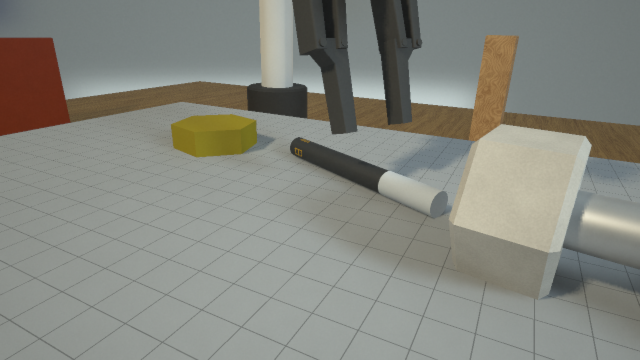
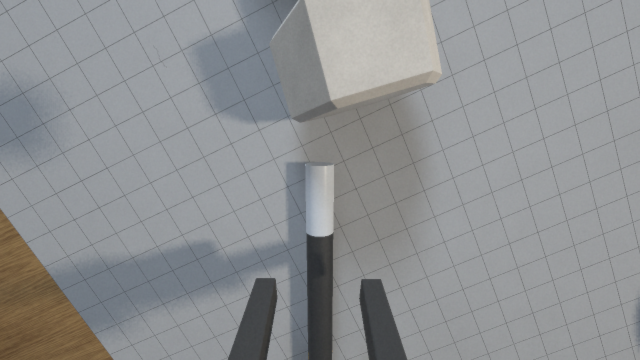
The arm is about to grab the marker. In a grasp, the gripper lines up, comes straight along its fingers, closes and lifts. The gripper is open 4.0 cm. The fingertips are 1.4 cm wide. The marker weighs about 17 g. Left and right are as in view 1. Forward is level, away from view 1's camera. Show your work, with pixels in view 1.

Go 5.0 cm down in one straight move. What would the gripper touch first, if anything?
Path of the gripper's tip: (373, 127) to (368, 199)
Height above the table: 4.1 cm to -0.9 cm
After 4.0 cm, a finger hits the table at (330, 193).
Answer: The table
